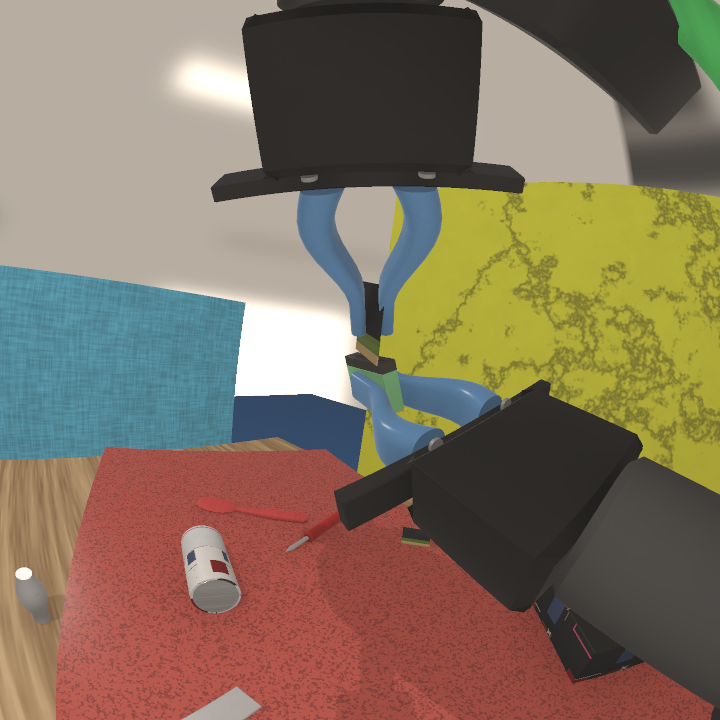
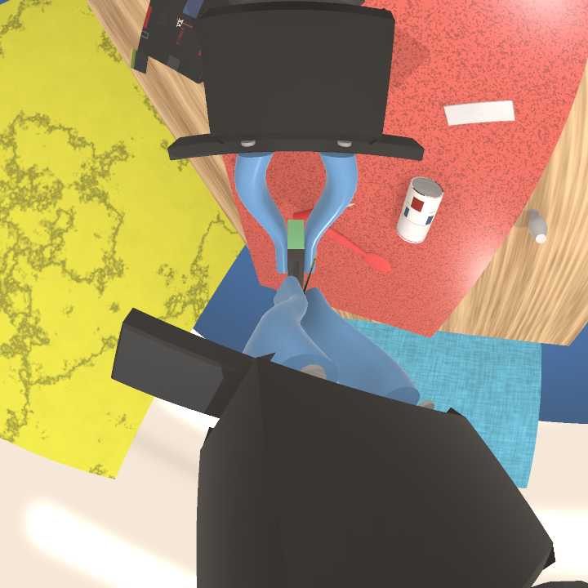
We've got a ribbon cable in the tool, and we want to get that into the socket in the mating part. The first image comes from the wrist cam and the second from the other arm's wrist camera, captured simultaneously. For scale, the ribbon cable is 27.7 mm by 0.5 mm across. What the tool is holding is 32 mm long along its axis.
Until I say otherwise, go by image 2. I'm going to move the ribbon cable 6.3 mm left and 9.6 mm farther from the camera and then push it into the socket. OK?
No. Swing the ribbon cable's back end 14° right and 11° farther from the camera, pivoting on its leading end. Roll it 11° counterclockwise, as seen from its back end. Then make that move, and push it straight in.
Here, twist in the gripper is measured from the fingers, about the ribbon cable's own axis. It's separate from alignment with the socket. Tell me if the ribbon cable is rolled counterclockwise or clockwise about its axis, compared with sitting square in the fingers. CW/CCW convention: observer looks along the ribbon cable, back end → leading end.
counterclockwise
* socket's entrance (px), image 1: [367, 357]
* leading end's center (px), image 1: [365, 356]
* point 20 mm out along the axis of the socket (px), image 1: [358, 315]
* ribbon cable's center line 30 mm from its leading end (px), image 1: [373, 287]
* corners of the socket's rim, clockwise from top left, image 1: [352, 354], [355, 353], [385, 359], [382, 361]
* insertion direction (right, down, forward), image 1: [0.21, 0.95, 0.22]
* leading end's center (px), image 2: [309, 273]
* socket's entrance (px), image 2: [295, 279]
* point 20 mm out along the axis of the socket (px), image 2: [295, 316]
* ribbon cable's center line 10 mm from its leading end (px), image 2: [304, 289]
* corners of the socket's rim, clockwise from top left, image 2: [293, 262], [298, 262], [297, 294], [293, 294]
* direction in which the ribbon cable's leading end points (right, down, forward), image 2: [0.25, -0.74, 0.63]
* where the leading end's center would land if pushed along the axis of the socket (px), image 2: [308, 268]
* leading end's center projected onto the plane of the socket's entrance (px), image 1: [367, 363]
